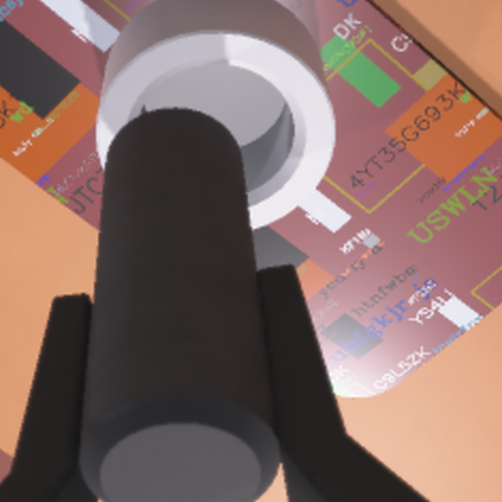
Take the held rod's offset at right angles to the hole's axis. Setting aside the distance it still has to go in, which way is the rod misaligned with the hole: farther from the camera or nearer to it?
Farther
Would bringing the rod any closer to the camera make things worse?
No
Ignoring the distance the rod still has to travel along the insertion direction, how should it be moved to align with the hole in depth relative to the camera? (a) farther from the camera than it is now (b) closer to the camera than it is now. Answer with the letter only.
b
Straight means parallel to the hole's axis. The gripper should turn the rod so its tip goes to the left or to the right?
So the tip goes to the right.
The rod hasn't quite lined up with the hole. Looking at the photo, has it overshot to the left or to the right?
It has overshot to the left.
